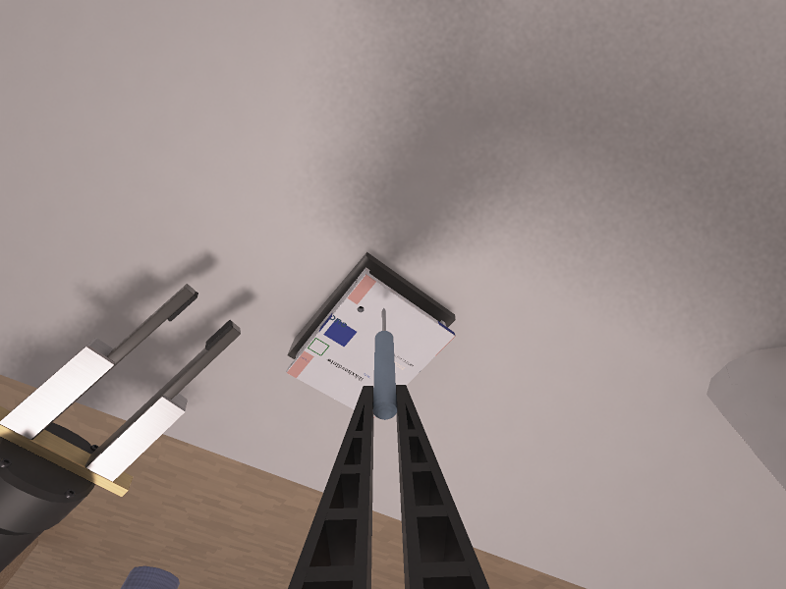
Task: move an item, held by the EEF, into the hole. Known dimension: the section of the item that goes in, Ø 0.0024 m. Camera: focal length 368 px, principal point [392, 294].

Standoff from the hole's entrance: 9.2 mm
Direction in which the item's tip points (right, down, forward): [-0.03, -0.47, 0.88]
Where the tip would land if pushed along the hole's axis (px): [383, 300]

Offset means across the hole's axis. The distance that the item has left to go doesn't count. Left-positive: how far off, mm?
-14.1 mm

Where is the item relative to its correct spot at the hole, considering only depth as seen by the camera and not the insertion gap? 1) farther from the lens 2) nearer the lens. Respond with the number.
2

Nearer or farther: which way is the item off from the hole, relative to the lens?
Nearer
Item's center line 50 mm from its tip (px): [384, 360]
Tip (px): [383, 308]
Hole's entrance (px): [360, 309]

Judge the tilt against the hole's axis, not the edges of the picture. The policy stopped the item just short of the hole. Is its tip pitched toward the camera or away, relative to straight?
Its tip is pitched toward the camera.

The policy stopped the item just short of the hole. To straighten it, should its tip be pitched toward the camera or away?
Its tip should be pitched away from the camera.
